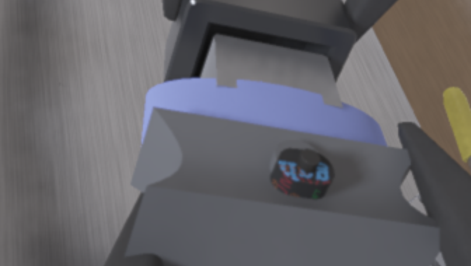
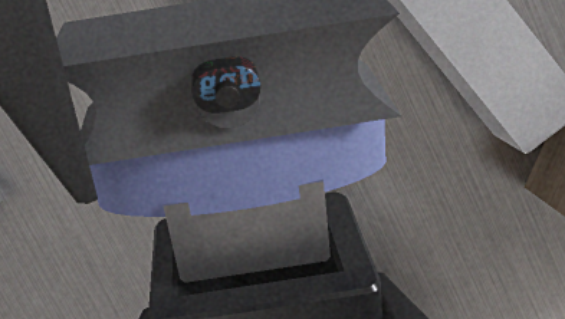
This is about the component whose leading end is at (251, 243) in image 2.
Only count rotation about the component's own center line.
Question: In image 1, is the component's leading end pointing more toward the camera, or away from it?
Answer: Away

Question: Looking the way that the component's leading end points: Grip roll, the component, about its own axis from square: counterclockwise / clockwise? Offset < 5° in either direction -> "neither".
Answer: Clockwise

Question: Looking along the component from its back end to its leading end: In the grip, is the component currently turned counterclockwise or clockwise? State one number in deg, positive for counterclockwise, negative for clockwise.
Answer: -26

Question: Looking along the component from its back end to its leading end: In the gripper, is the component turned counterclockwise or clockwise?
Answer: Clockwise

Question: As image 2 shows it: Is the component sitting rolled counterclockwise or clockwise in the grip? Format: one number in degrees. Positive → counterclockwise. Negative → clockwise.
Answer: -26
